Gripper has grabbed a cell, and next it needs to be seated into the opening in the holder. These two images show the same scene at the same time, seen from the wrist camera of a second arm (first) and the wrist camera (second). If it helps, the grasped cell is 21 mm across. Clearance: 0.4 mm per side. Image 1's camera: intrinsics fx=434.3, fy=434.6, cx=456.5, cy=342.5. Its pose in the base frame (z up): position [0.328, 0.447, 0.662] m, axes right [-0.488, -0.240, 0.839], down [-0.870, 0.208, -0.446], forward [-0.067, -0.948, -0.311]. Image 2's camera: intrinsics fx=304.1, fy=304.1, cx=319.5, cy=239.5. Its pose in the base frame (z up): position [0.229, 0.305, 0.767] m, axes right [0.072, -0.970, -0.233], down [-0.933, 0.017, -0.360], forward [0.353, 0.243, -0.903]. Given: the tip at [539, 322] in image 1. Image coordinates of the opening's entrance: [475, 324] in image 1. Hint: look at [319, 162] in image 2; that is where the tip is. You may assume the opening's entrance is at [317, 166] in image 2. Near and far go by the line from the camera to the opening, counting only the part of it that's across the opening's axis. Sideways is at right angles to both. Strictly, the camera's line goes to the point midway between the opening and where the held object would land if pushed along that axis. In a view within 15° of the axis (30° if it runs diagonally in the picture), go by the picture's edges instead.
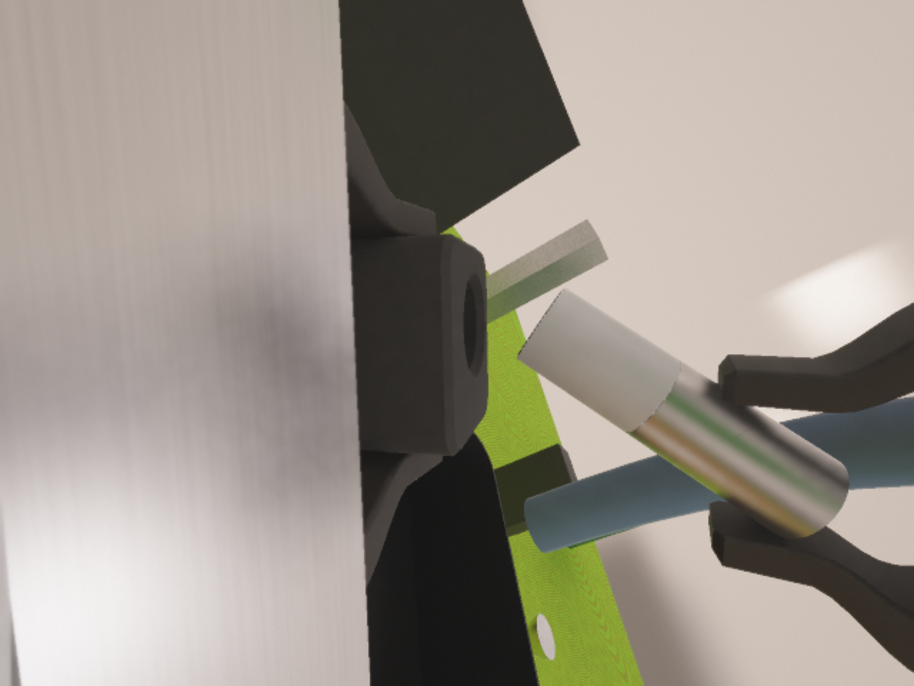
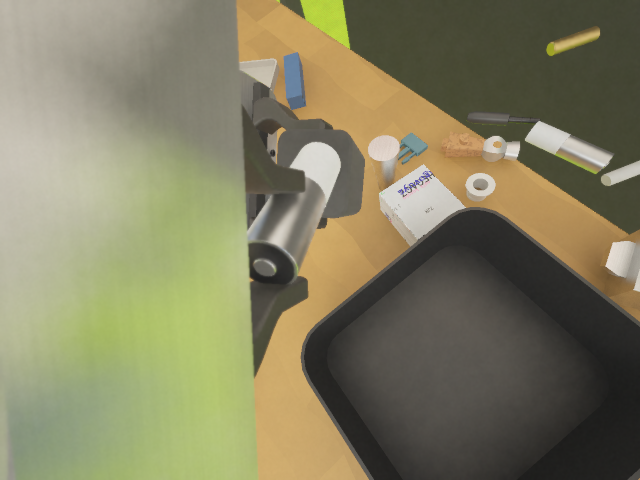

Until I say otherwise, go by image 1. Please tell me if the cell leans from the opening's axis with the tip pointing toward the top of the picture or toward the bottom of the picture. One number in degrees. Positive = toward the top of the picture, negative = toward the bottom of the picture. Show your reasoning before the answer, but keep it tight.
Tip at [539, 322]
50 mm back along its center line: [724, 444]
If it were straight, that would be at [773, 320]
The difference has a component of 125.4 px toward the bottom of the picture
At about 4.47 px/mm, that's 125.4 / 4.47 = 28.1 mm
Its rear end leans asin(28.1 / 50) = 34° that way, so its tip points toward the top of the picture
Answer: +34
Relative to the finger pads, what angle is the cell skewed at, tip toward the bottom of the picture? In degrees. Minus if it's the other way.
-34
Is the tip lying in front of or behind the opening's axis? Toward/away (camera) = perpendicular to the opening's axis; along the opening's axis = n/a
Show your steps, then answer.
Image 1: tip at [539, 322], opening at [475, 324]
Image 2: tip at [319, 162], opening at [317, 166]
Let g be the gap along the axis, d the offset away from image 1's camera, and s the offset downward in image 1
s ≈ -0.4 mm
In image 1 it looks 15.7 mm out along the axis: 0.98 g + 0.2 d = 15.7
In image 2 it looks 0.3 mm out along the axis: 0.28 g - 0.9 d - 0.34 s = 0.3
Solving: g = 15.1 mm, d = 4.5 mm
Answer: Behind
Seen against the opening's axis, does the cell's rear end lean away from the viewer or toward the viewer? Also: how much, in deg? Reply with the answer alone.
2 deg away
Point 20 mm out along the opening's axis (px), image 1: [559, 324]
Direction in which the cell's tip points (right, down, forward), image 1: [-0.81, -0.56, 0.15]
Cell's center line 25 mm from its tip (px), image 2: [305, 190]
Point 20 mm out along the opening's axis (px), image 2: [307, 161]
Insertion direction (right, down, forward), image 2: [0.24, -0.11, 0.96]
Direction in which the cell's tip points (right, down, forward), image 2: [0.24, -0.64, 0.73]
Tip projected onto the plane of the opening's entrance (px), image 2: [326, 166]
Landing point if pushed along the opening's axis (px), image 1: [479, 323]
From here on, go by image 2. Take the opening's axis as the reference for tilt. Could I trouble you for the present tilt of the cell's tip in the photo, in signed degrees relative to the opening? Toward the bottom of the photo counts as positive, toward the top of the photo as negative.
-31°
